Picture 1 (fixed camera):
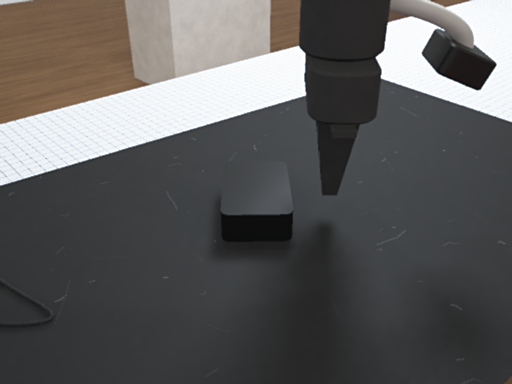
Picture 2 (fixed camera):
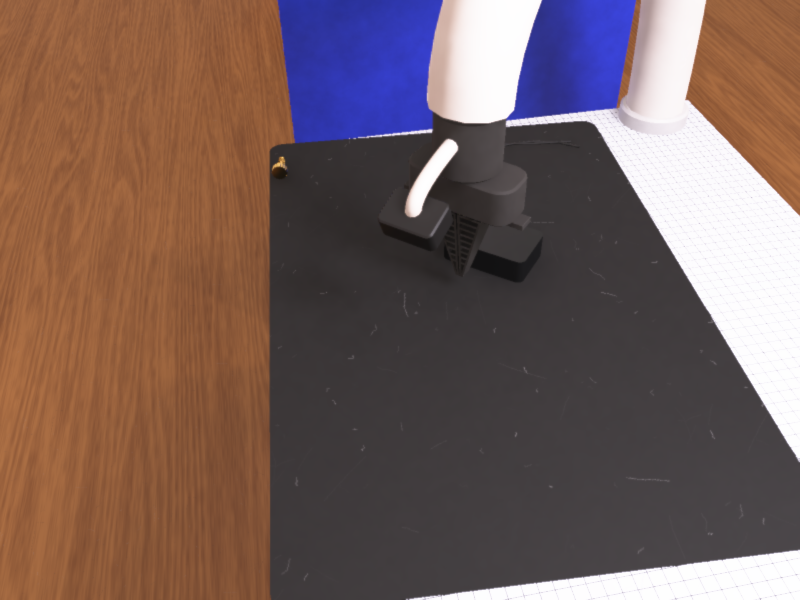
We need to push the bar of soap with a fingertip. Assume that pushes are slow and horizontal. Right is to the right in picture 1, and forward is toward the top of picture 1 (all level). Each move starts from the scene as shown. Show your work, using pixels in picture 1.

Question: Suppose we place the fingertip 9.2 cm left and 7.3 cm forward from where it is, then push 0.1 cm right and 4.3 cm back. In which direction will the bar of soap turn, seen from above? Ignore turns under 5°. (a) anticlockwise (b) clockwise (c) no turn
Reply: Center of mass: [256, 198]
Path: [230, 155] to [229, 176]
Looking along the push, its line passes 2.5 cm right of the center of mass.
Pushing on the right turns it counterclockwise.
Answer: a

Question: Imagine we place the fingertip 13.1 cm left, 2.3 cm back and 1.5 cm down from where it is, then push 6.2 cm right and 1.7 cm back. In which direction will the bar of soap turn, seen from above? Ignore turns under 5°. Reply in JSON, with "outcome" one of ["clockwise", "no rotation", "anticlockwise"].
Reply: Center of mass: [256, 198]
Path: [180, 221] to [251, 232]
Looking along the push, its line passes 4.3 cm right of the center of mass.
Pushing on the right turns it counterclockwise.
Answer: {"outcome": "anticlockwise"}

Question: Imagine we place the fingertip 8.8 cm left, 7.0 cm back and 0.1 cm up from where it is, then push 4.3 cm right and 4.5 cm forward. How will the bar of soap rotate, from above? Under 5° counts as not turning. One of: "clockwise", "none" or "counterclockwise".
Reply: Center of mass: [256, 198]
Path: [227, 239] to [279, 207]
Looking along the push, its line passes 3.5 cm right of the center of mass.
Pushing on the right turns it counterclockwise.
Answer: counterclockwise

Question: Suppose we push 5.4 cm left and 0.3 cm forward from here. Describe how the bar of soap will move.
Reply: Center of mass: [256, 198]
Path: [329, 193] to [269, 191]
Looking along the push, its line passes 0.1 cm left of the center of mass.
That leaves almost no lever to turn it.
Answer: It slides along with almost no turn.

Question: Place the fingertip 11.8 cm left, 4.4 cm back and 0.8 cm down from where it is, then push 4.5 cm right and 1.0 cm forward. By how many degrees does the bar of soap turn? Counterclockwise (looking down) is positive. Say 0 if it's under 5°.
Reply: Center of mass: [256, 198]
Path: [192, 229] to [246, 222]
Looking along the push, its line passes 3.6 cm right of the center of mass.
Pushing on the right turns it counterclockwise.
Answer: 23
